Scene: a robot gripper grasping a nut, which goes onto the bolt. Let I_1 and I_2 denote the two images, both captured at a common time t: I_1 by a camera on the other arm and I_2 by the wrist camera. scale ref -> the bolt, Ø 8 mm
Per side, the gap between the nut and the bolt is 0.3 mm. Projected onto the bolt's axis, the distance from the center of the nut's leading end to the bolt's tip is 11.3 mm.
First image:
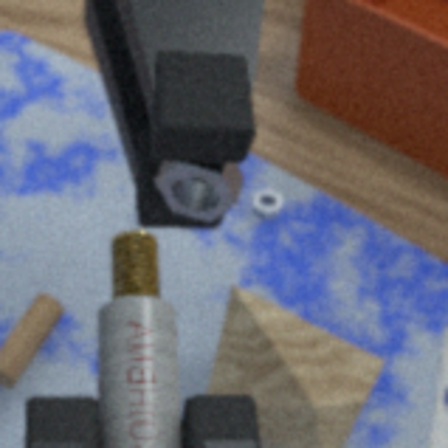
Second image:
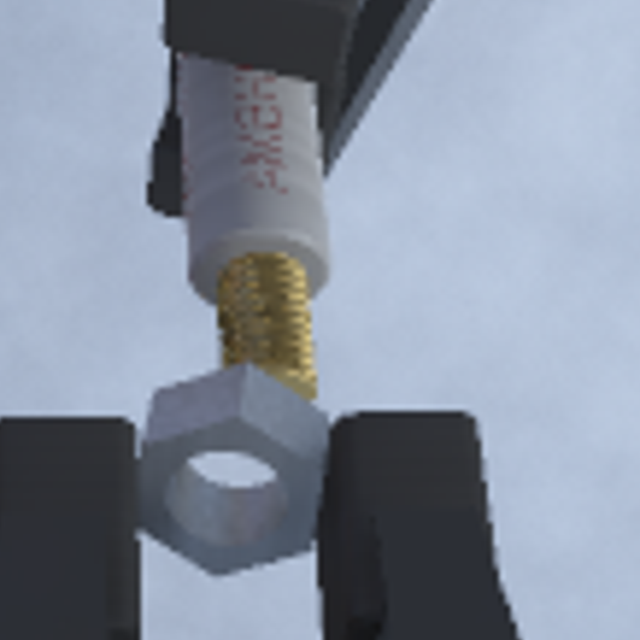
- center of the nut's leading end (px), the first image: (195, 194)
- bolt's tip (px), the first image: (134, 240)
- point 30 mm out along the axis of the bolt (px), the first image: (129, 92)
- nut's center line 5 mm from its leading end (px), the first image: (202, 174)
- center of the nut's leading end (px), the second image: (236, 441)
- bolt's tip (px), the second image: (270, 398)
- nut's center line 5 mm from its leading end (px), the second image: (229, 484)
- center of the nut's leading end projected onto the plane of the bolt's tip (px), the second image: (229, 315)
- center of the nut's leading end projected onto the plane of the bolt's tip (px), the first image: (199, 252)

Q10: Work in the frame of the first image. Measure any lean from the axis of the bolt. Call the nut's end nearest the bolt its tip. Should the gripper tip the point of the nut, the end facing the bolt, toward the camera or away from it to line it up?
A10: Away from it

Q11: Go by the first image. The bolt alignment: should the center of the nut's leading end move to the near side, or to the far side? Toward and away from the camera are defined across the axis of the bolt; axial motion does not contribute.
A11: near side

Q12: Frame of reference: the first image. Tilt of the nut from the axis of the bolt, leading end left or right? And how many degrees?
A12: left, 18°

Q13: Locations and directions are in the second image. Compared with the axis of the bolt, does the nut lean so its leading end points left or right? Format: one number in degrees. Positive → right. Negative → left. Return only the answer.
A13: 7

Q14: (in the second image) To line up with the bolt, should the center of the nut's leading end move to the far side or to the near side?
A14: far side

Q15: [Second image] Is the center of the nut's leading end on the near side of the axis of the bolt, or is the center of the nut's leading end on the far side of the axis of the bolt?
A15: near side
